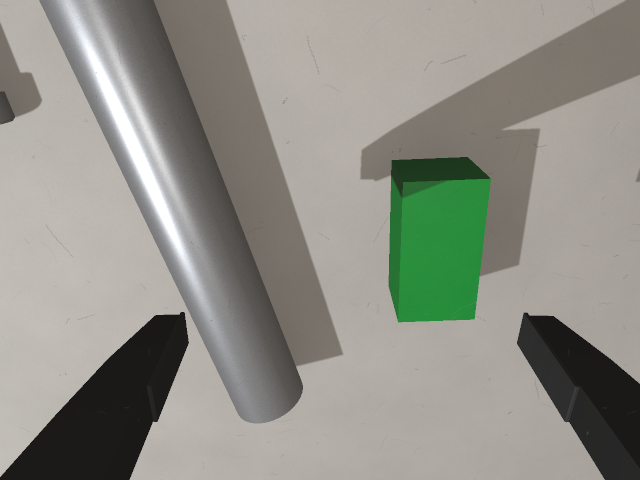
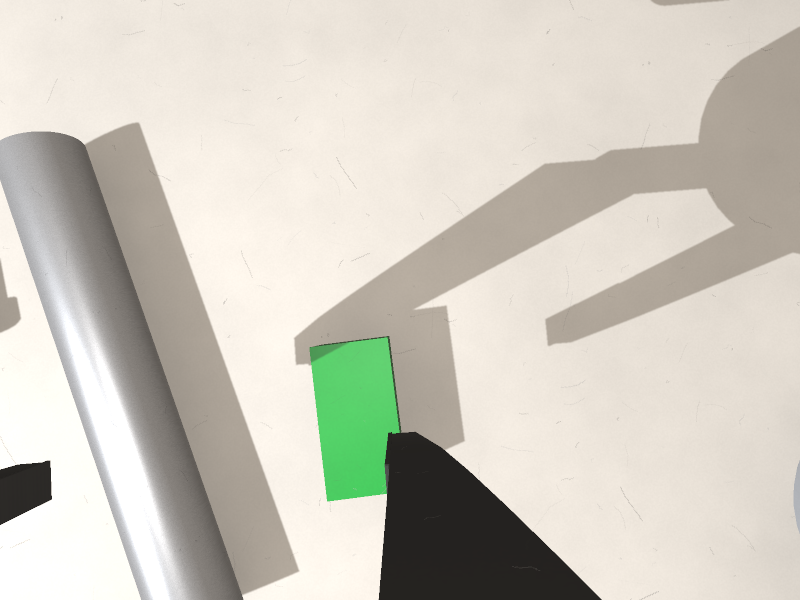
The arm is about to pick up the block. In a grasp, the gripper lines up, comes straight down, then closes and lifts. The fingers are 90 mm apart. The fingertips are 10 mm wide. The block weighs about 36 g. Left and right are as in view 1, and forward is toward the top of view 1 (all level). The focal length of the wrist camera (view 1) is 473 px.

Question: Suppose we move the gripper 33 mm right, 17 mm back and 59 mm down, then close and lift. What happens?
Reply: It's held firmly, and lifts cleanly.

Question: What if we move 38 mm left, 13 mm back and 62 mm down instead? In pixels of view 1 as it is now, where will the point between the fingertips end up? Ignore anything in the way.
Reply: (246, 261)

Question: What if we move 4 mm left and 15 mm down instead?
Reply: (335, 298)

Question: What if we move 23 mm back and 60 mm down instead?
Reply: (341, 287)

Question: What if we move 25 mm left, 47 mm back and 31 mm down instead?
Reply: (277, 384)

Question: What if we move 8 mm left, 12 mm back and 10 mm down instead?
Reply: (323, 340)

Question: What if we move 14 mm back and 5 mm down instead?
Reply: (351, 358)

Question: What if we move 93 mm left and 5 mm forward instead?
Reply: (3, 312)
